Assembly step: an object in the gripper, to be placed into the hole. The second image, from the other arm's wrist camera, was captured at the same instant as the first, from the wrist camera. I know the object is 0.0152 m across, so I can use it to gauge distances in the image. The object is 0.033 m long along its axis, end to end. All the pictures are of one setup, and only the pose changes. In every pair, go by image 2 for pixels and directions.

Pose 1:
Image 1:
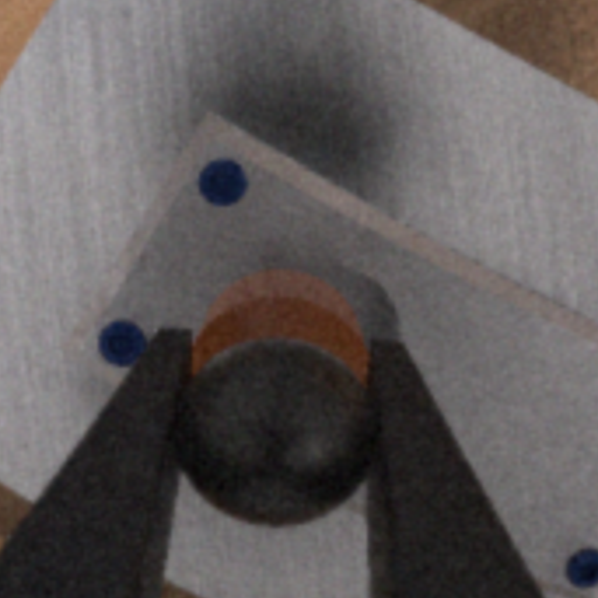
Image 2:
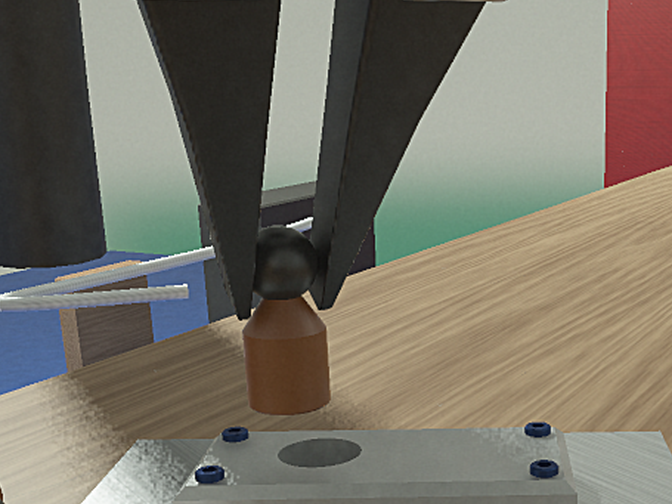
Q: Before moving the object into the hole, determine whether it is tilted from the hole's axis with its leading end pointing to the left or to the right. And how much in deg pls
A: 0°
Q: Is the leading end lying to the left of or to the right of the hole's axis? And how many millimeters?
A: left, 4.9 mm
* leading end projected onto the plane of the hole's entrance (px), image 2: (293, 454)

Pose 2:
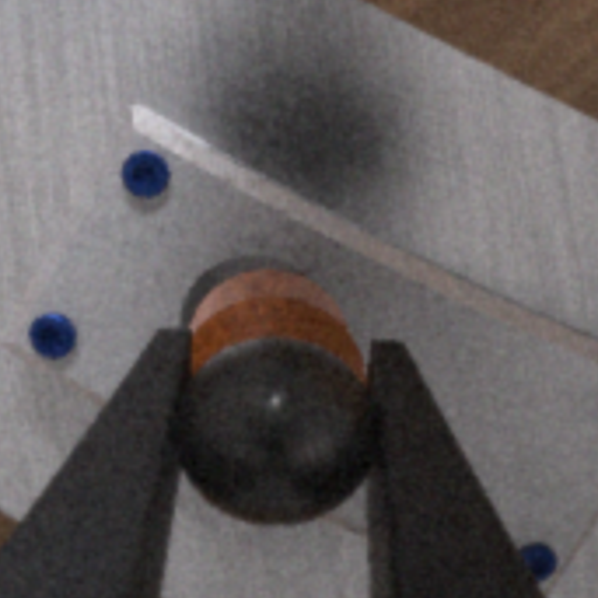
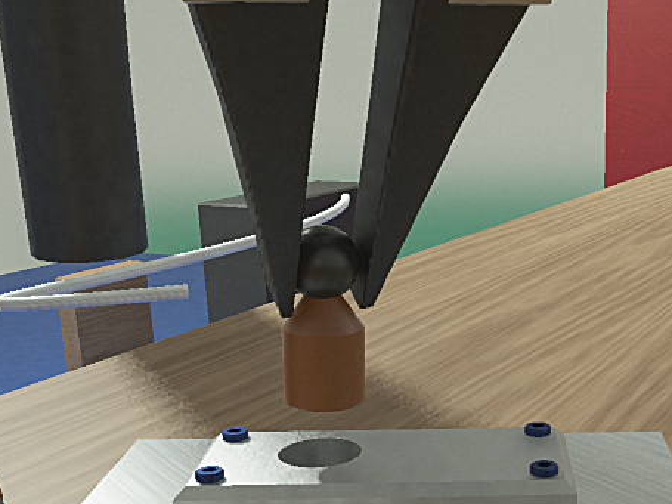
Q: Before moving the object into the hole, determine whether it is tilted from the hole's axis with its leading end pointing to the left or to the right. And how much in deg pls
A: left, 2°
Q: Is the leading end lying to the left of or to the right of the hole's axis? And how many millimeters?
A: right, 1.5 mm
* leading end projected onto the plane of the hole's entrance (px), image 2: (327, 450)

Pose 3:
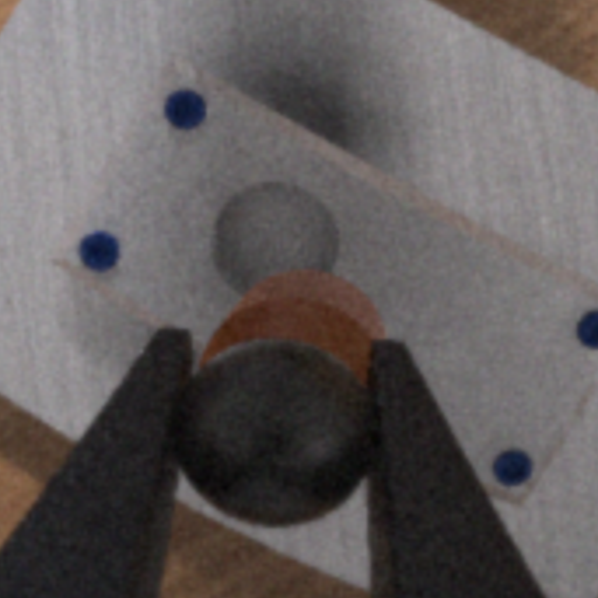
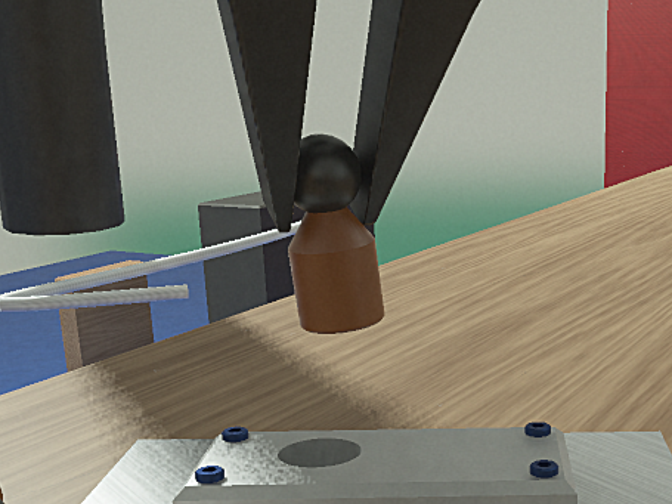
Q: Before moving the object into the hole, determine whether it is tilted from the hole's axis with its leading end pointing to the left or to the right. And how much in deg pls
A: right, 5°
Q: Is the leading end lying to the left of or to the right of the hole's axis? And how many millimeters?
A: right, 5.7 mm
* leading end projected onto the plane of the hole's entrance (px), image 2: (350, 459)

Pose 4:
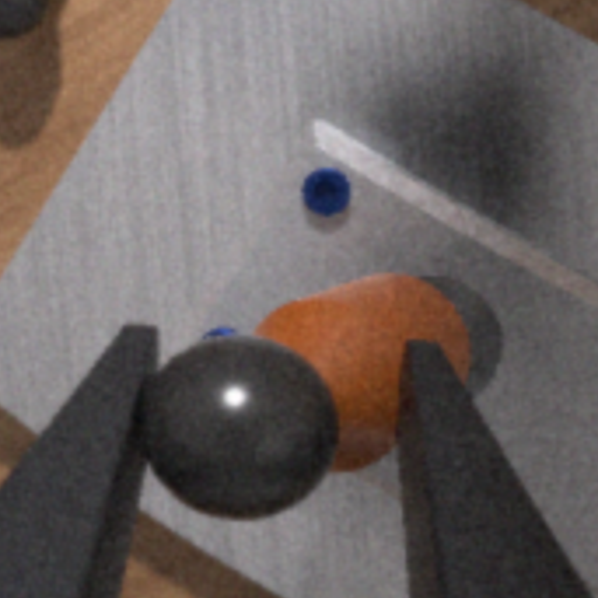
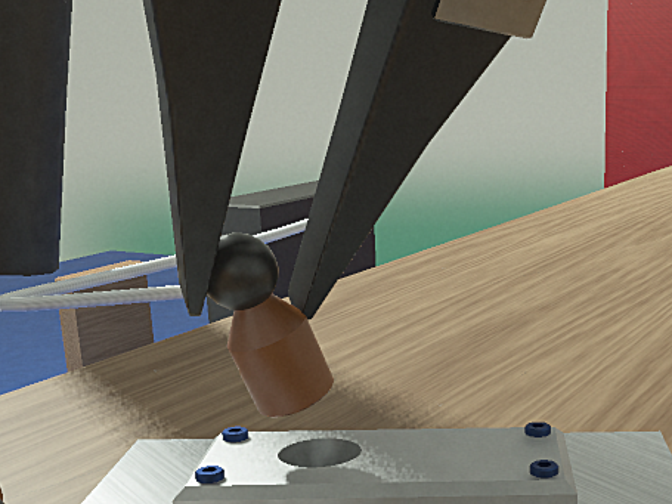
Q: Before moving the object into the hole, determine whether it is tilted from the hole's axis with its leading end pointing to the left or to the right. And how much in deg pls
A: right, 19°
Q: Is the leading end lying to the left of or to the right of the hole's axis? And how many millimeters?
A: left, 3.5 mm
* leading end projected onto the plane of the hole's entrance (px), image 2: (300, 451)

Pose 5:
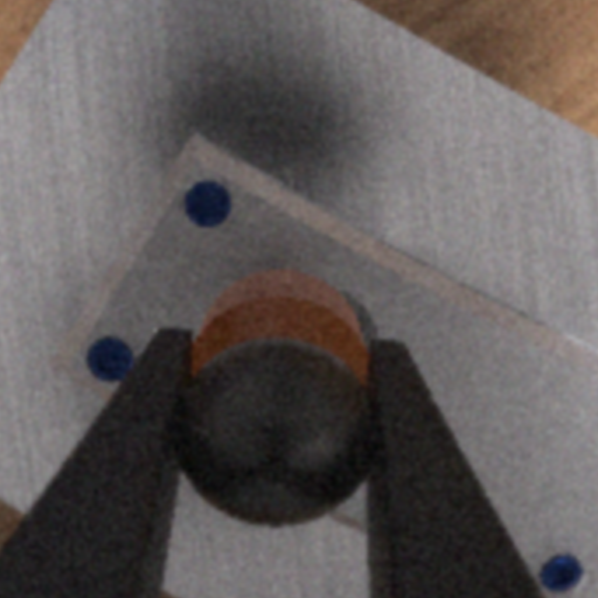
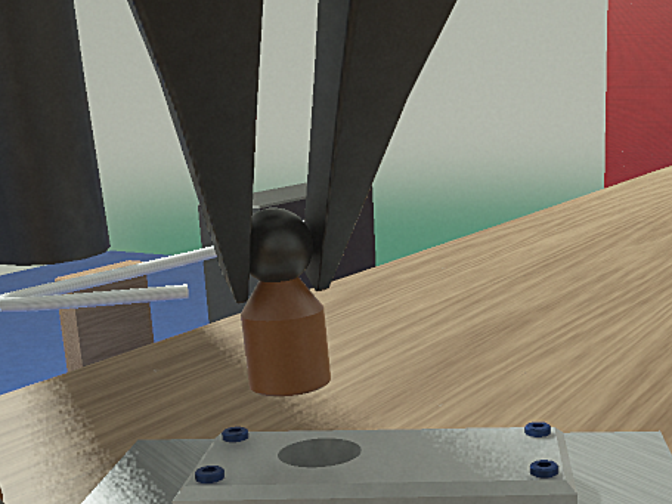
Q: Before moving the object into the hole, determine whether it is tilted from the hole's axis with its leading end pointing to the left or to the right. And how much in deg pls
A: right, 2°
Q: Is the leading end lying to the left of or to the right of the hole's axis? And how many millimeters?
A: left, 4.5 mm
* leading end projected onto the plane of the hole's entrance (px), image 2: (295, 449)
